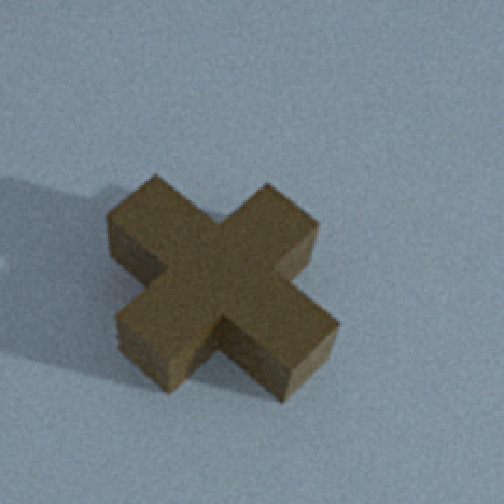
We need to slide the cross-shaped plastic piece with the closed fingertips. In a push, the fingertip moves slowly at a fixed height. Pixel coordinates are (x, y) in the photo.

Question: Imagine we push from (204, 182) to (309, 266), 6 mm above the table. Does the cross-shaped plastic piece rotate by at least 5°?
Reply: Yes
